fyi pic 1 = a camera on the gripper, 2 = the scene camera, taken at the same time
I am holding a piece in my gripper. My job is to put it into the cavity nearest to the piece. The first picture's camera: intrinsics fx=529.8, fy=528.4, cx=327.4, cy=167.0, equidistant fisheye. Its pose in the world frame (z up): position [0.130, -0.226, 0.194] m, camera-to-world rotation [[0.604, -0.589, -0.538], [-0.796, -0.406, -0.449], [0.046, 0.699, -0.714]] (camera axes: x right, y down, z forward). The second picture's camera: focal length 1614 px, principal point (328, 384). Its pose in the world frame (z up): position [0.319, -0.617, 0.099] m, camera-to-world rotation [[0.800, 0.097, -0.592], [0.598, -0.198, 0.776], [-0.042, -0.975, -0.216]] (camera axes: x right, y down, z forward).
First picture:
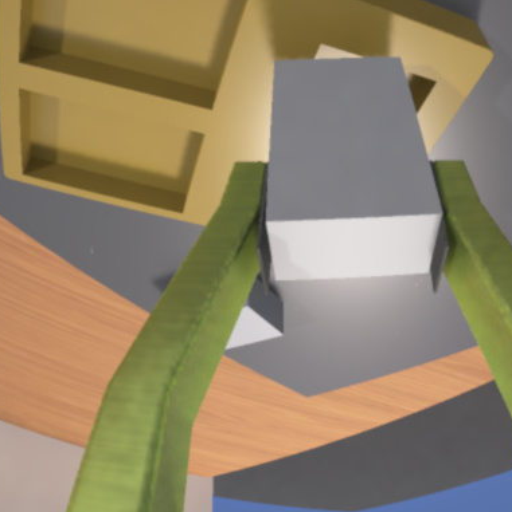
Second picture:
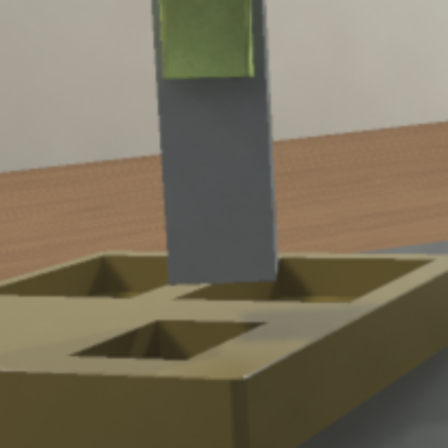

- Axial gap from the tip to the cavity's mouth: 15.2 mm
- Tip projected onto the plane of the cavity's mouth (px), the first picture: (335, 65)
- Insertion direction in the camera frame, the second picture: [0.04, 0.98, 0.22]
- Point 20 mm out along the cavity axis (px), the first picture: (369, 126)
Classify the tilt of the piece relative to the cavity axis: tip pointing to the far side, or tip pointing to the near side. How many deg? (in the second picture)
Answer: 0°
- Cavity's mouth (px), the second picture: (170, 338)
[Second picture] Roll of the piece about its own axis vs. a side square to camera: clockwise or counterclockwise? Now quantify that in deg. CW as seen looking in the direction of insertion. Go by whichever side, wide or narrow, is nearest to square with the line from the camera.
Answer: Clockwise, 3°
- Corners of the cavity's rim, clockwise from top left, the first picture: (320, 43), (437, 81), (401, 138), (292, 108)
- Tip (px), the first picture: (337, 88)
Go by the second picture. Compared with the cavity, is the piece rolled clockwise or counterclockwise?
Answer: Counterclockwise
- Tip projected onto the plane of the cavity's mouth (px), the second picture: (229, 327)
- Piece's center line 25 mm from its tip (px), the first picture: (342, 133)
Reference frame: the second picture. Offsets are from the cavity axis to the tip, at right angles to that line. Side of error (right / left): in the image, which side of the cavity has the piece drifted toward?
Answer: Right
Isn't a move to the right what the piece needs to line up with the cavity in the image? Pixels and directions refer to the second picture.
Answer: No
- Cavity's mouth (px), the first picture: (364, 94)
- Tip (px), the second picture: (226, 270)
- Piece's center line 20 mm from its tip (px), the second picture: (222, 193)
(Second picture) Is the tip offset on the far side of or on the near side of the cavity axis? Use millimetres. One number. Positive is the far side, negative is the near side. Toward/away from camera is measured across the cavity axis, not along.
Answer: +10.7
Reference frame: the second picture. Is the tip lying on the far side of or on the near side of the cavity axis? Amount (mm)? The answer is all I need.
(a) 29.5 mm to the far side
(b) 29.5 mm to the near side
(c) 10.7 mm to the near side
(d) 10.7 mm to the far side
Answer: d
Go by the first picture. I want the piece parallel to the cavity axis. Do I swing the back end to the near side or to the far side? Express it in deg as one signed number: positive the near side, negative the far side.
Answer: 0
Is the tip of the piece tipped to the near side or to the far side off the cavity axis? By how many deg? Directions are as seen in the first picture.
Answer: 0°
